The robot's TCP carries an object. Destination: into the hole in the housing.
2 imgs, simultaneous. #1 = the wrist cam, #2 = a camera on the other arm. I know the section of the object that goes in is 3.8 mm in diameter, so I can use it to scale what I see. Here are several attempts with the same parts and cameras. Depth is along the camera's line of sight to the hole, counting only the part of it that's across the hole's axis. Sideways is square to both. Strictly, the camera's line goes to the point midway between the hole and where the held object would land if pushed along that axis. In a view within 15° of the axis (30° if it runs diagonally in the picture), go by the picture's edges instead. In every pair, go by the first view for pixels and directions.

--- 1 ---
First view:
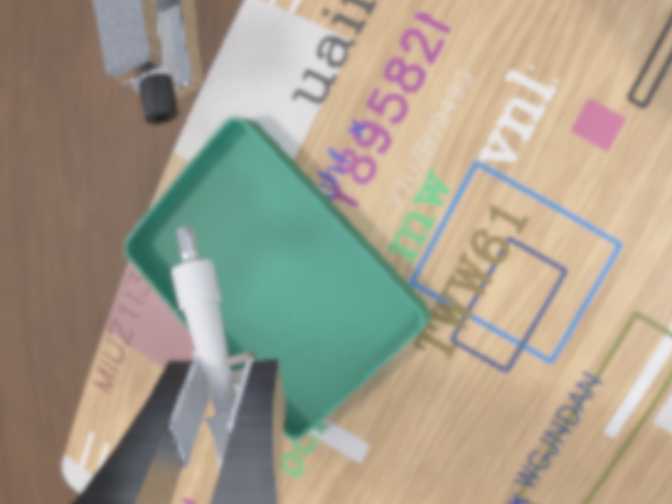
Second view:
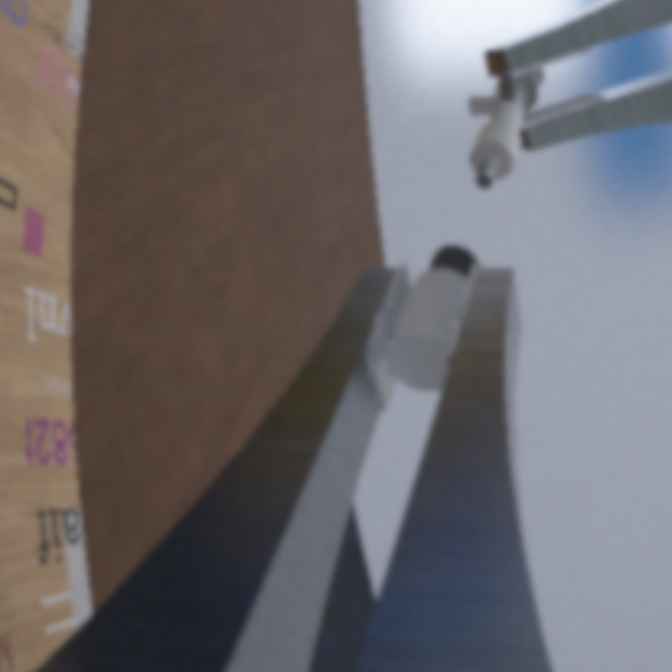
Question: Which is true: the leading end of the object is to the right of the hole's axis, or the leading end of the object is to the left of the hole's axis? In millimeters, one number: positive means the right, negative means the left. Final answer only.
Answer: 0.1

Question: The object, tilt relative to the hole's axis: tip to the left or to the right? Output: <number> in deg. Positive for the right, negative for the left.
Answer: 0.0

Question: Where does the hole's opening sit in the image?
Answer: x=162, y=117

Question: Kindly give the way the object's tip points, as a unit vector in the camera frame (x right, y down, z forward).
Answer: [-0.26, -0.97, 0.04]

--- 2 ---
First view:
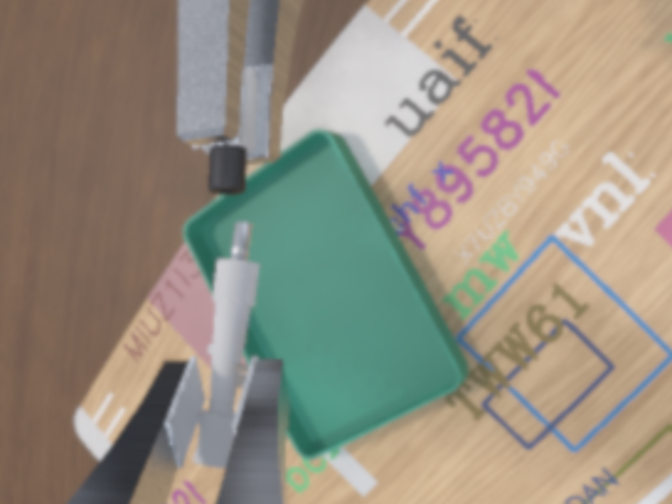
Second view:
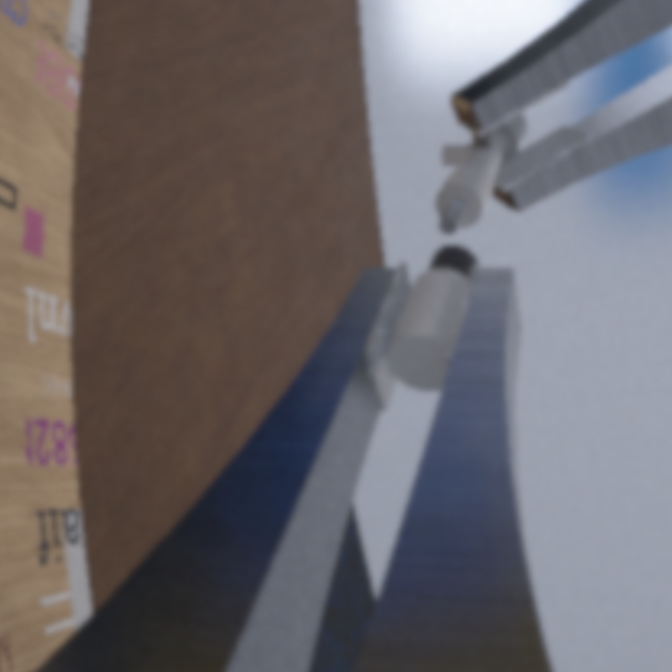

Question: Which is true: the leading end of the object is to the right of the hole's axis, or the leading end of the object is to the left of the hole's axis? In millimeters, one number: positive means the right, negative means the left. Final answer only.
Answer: 4.1

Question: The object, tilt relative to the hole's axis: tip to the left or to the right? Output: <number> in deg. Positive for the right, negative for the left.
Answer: 6.8

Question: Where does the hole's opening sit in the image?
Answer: x=226, y=191

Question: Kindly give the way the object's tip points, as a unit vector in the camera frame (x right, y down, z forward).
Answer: [0.11, -0.99, 0.03]

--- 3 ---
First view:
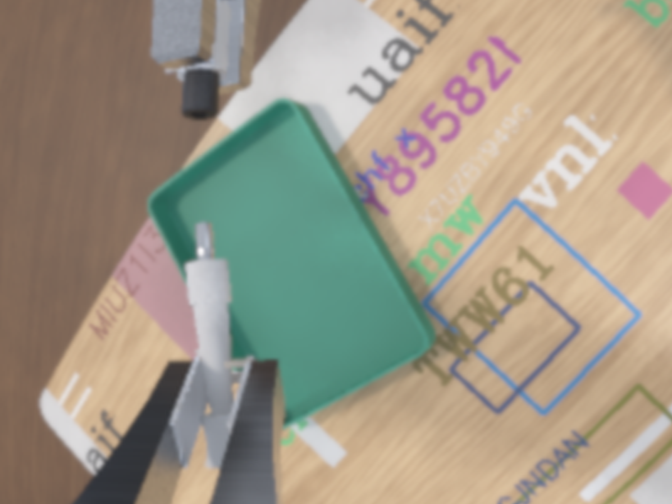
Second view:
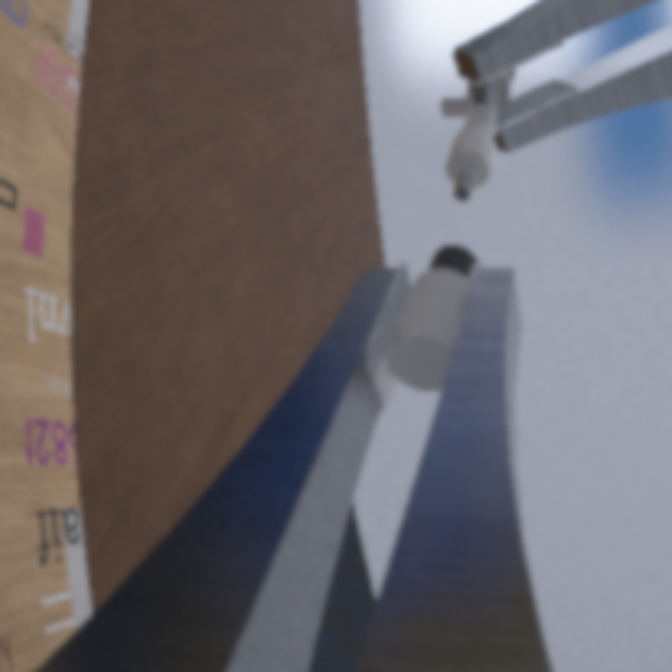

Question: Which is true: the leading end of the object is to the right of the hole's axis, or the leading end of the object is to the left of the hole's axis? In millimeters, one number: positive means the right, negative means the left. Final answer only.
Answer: 1.5

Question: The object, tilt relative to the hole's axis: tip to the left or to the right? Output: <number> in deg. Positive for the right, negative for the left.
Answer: -4.8

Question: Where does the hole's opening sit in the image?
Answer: x=199, y=114

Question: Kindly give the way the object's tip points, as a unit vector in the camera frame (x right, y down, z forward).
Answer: [-0.11, -0.99, 0.00]

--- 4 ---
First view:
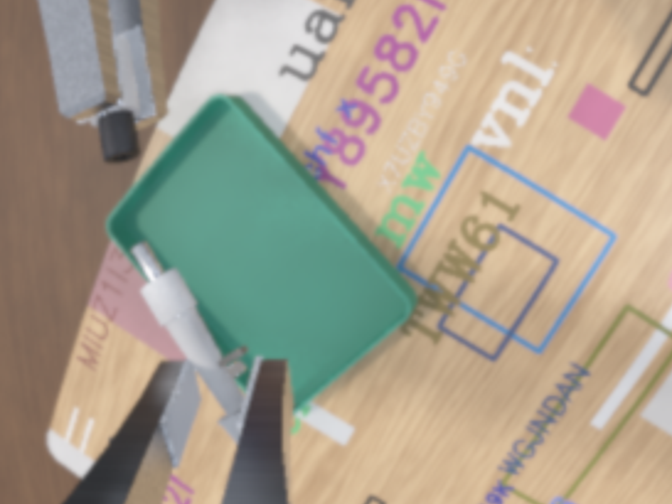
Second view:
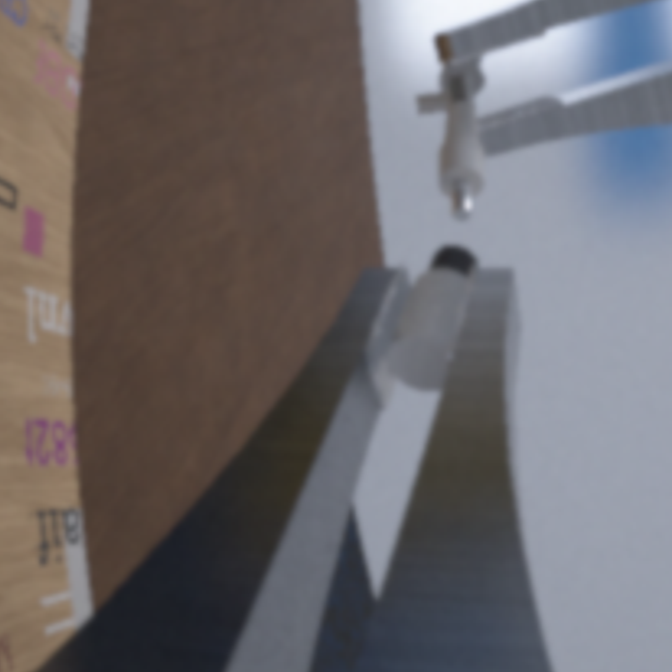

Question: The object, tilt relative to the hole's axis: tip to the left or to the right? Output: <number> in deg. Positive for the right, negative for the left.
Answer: -17.8

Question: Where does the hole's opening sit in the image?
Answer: x=122, y=157

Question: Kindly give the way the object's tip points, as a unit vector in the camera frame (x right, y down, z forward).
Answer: [-0.50, -0.85, -0.15]
